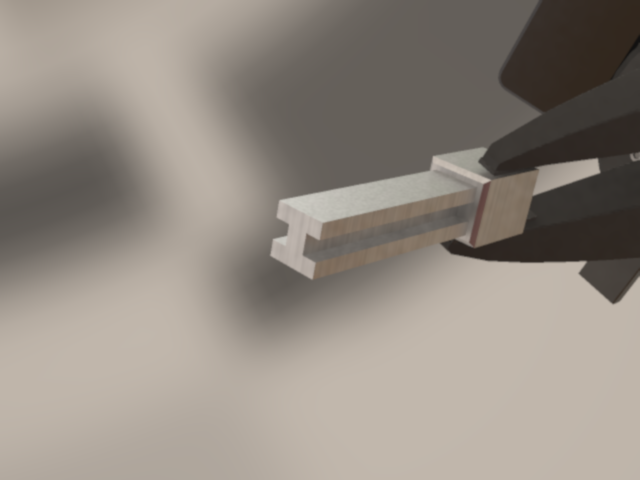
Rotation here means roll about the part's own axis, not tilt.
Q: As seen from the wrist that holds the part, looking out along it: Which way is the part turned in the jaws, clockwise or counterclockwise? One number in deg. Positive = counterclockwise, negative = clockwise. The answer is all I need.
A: -18

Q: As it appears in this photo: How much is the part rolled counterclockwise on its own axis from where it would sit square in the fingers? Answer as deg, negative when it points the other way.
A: +18

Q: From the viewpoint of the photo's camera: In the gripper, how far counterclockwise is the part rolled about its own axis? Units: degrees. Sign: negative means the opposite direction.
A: +18
